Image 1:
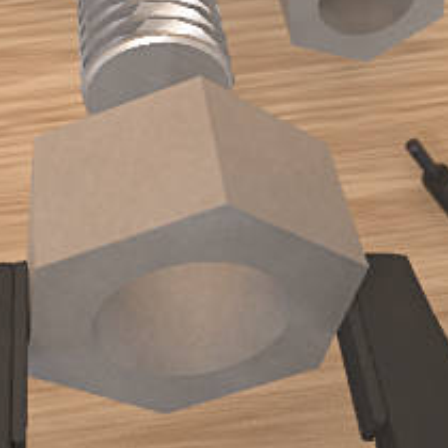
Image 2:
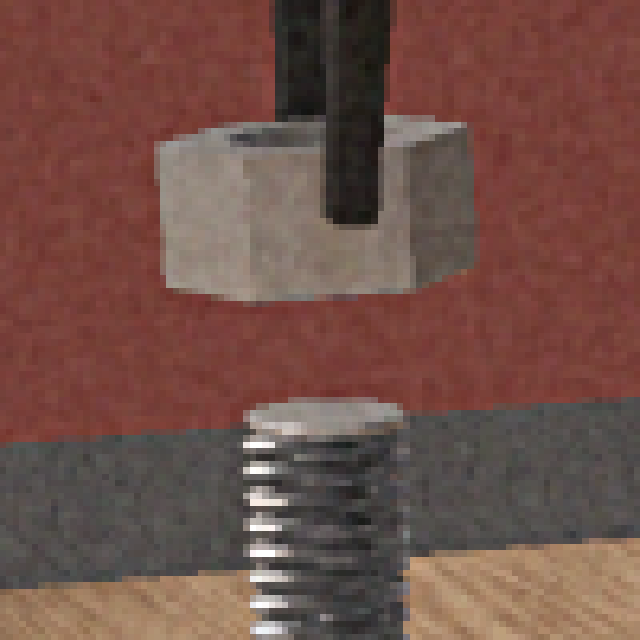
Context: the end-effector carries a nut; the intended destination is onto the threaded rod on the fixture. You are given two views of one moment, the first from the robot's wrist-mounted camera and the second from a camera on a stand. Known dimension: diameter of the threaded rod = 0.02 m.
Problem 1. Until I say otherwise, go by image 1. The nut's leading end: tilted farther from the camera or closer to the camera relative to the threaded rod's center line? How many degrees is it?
2° farther
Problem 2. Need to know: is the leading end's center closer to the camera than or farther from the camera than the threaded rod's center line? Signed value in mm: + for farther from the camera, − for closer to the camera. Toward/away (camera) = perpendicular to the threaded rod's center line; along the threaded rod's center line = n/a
-0.1
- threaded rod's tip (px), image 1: x=158, y=95
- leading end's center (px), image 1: x=171, y=195
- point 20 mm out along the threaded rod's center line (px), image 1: x=175, y=223
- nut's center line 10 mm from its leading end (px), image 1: x=182, y=266
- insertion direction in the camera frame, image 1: [-0.10, -0.72, 0.69]
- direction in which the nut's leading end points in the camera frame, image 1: [-0.12, -0.69, 0.72]
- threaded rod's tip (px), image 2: x=325, y=412
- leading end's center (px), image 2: x=322, y=277
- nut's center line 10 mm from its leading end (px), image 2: x=317, y=193
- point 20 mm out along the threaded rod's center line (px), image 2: x=322, y=245
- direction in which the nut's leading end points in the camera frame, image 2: [0.06, 0.98, 0.19]
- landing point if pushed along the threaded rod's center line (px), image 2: x=324, y=412
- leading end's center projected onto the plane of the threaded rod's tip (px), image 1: x=158, y=94
